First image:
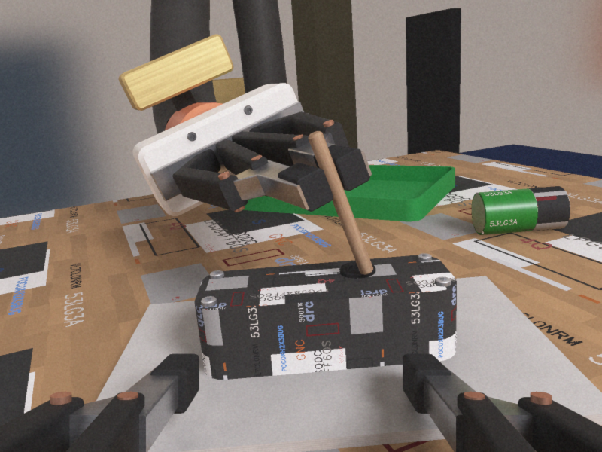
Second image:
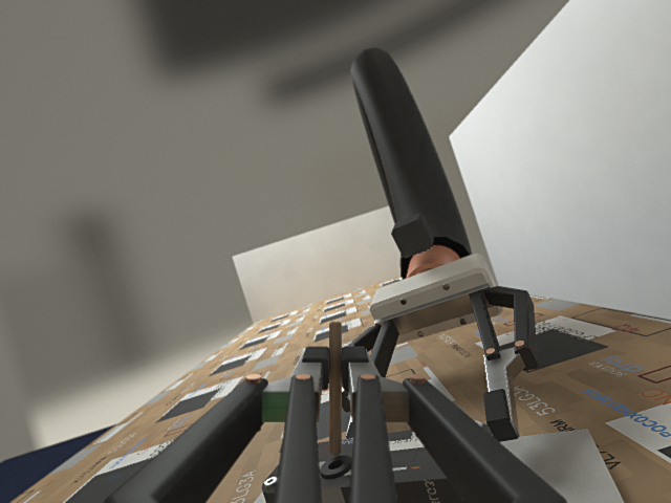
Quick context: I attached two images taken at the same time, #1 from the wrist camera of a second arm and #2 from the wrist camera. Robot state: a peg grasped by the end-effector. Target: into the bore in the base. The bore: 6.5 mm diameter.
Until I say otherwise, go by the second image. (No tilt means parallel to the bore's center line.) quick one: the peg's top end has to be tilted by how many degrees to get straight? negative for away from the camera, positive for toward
-4.4°

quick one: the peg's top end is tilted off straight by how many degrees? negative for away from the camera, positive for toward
+4.4°

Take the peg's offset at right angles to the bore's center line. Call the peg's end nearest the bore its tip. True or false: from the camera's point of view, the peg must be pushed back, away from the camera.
False

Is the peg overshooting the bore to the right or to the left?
right

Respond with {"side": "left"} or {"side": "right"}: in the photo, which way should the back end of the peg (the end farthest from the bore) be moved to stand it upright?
{"side": "left"}

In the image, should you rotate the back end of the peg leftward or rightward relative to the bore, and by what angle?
Leftward, 17.4°
